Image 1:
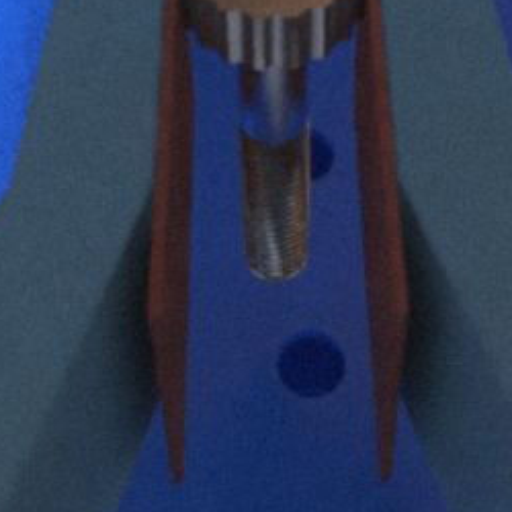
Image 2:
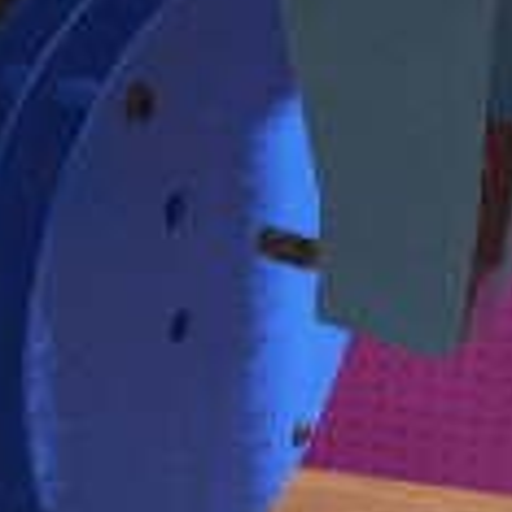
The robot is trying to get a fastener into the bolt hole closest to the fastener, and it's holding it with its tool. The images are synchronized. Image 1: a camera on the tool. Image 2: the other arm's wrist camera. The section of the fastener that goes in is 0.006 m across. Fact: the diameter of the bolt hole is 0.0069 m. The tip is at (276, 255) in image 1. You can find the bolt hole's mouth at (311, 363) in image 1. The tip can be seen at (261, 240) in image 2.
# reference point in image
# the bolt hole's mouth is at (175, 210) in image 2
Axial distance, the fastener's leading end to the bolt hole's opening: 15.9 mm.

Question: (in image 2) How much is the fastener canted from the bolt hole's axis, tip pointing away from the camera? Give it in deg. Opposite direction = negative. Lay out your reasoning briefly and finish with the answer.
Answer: If it were straight, the fastener would be seen about 63° from end-on
It's seen about 64° from end-on
Its back end leans 64 - 63 = 1° farther from the camera, so its tip points closer to the camera
So: -1
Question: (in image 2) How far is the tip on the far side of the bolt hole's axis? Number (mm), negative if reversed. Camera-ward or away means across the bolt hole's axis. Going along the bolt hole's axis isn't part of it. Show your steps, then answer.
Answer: Image 2: tip at (261, 240), bolt hole at (175, 210)
Image 1: tip at (276, 255), bolt hole at (311, 363)
Let g be the gap along the axis, d the offset away from image 2's camera, and s the offset downward in image 2
s ≈ 1.7 mm
In image 2 it looks 15.9 mm out along the axis: 0.86 g + 0.51 d = 15.9
In image 1 it looks -3.2 mm across the axis (right is positive): -0.9 d + 0.44 s = -3.2
Solving: g = 15.9 mm, d = 4.4 mm
So: 4.4
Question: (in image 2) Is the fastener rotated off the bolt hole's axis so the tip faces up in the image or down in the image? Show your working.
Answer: Tip at (261, 240)
30 mm back along its center line: (416, 287)
If it were straight, that would be at (417, 276)
The difference has a component of 10.4 px down in the image
At about 6.01 px/mm, that's 10.4 / 6.01 = 1.7 mm
Its back end leans asin(1.7 / 30) = 3° that way, so its tip points up in the image
So: up
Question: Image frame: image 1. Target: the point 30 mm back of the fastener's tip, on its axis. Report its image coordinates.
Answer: (272, 51)
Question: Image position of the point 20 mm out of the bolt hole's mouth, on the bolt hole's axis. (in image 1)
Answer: (310, 268)
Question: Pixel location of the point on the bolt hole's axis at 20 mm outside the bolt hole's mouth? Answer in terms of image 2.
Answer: (273, 233)
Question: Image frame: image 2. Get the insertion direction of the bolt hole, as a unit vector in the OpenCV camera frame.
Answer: [-0.87, -0.28, 0.40]
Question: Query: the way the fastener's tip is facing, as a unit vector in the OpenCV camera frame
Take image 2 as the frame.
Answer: [-0.86, -0.33, 0.38]
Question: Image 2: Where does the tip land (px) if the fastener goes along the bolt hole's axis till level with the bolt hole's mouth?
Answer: (185, 222)
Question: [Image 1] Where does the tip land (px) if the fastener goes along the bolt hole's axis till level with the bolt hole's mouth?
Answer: (279, 330)
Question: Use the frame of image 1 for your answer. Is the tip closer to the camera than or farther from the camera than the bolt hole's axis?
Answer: farther
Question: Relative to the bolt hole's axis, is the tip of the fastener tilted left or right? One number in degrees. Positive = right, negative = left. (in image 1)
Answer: -1
